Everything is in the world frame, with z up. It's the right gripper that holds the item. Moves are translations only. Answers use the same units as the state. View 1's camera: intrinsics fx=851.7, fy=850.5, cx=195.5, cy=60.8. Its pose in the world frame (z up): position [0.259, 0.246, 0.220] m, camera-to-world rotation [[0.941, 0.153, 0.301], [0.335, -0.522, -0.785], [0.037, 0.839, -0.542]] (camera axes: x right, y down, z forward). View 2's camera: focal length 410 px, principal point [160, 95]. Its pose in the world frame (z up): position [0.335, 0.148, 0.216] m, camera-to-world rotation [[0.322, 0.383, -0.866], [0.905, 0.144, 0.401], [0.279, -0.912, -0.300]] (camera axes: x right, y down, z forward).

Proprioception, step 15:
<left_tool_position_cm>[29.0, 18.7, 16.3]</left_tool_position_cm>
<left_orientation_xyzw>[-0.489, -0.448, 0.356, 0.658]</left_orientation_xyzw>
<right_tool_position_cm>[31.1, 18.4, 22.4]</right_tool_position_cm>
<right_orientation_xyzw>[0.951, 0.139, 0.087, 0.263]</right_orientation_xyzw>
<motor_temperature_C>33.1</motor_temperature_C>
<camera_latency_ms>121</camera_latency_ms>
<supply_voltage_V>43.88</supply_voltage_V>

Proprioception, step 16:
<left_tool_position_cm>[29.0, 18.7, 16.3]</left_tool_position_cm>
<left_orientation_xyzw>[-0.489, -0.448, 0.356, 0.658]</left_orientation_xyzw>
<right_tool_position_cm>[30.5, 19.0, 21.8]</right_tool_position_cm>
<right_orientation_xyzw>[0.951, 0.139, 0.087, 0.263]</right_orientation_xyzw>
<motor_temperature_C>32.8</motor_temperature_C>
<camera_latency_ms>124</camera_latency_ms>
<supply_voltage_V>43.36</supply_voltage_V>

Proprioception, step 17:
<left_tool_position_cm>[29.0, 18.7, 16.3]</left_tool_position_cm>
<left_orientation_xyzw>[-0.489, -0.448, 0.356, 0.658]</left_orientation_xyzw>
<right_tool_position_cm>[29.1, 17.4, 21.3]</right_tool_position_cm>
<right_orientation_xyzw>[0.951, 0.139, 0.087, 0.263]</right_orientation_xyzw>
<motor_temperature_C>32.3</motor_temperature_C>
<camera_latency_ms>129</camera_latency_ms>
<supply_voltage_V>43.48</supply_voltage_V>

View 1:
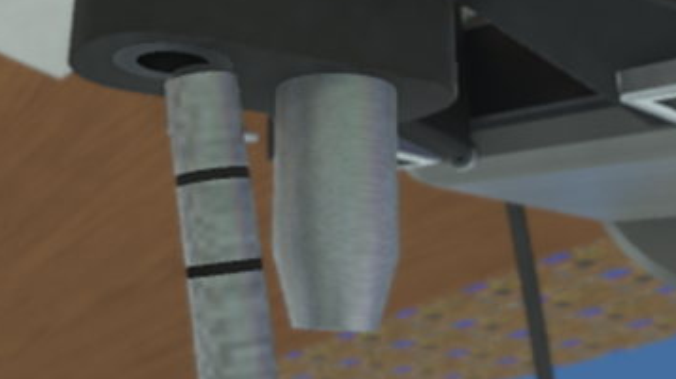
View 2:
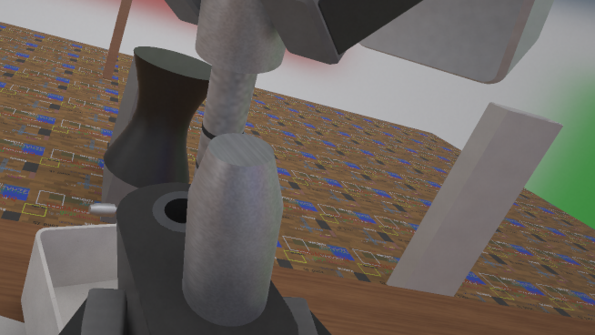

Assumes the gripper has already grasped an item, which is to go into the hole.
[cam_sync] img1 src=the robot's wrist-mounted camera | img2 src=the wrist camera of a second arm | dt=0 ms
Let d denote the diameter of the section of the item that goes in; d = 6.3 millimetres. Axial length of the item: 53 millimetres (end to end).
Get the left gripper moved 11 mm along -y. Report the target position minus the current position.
[0.0, -1.1, 0.0]
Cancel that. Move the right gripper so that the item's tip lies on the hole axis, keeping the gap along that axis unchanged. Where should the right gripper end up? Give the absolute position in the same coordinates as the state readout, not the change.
[29.0, 17.0, 21.2]
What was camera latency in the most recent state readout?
129 ms
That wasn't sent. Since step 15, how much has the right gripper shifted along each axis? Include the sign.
[-2.0, -1.0, -1.1]
